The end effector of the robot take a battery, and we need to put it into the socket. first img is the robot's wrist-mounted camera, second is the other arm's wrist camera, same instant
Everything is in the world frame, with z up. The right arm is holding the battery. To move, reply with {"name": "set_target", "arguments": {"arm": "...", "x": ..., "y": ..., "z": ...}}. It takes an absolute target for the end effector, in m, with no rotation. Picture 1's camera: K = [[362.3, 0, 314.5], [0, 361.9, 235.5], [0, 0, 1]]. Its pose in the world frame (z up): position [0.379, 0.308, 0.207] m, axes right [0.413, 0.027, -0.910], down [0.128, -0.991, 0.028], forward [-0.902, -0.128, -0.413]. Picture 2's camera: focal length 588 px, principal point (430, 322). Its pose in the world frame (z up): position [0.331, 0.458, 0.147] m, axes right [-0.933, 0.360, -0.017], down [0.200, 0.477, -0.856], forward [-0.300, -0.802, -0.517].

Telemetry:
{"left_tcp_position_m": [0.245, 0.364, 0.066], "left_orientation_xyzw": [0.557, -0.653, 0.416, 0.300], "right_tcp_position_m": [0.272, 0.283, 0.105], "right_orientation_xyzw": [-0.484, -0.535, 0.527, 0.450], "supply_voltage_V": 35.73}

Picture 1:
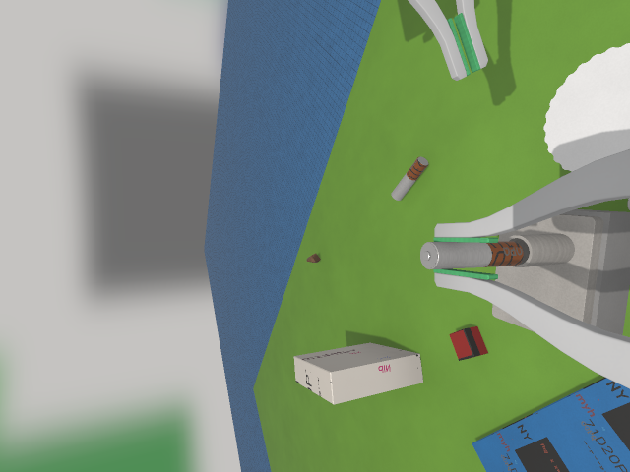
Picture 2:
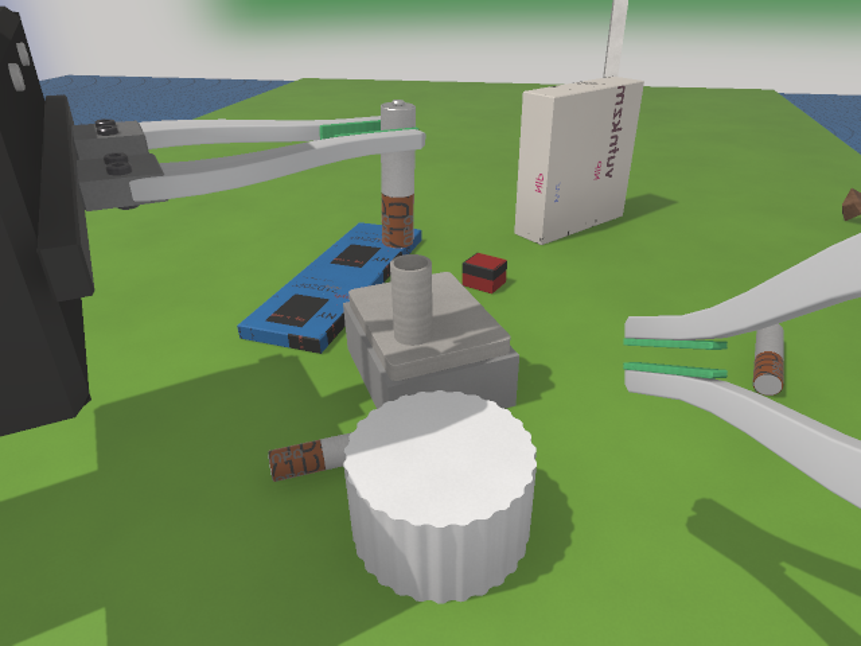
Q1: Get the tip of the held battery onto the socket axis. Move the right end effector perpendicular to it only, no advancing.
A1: {"name": "set_target", "arguments": {"arm": "right", "x": 0.268, "y": 0.283, "z": 0.105}}
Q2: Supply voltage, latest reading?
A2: 35.73 V
